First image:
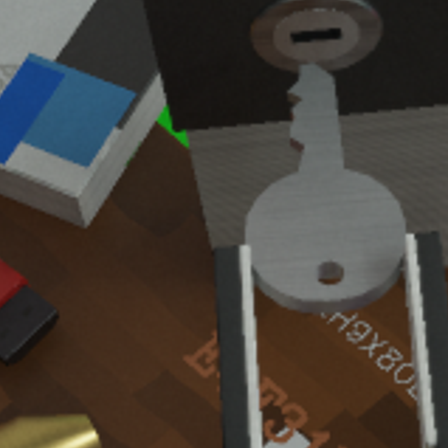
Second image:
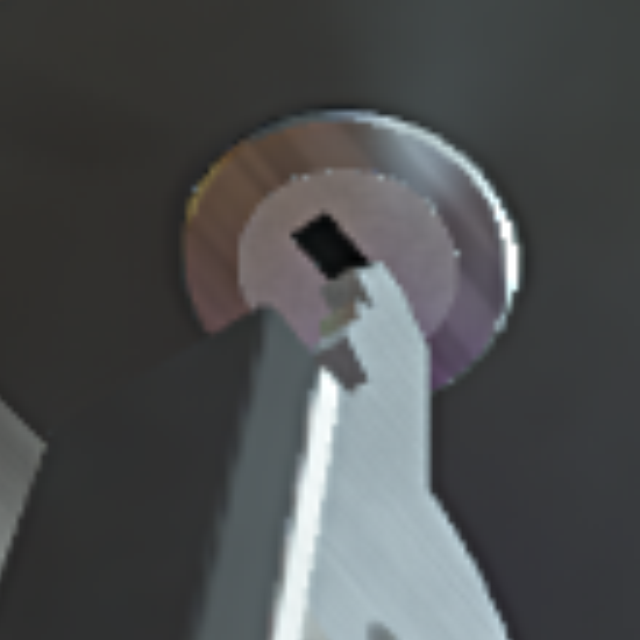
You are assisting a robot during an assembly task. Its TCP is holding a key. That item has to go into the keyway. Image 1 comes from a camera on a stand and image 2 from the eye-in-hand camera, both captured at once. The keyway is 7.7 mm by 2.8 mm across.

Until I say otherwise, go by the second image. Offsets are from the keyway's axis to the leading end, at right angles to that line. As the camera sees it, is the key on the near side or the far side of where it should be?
the near side
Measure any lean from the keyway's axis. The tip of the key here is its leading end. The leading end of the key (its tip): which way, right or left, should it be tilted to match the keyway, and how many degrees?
Right, 3°
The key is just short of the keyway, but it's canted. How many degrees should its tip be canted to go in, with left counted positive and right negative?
-3°
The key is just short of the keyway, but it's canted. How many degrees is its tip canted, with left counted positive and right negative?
+3°
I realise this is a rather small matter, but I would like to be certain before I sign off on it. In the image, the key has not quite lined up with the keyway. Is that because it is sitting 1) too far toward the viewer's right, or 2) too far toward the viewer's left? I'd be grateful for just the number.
1
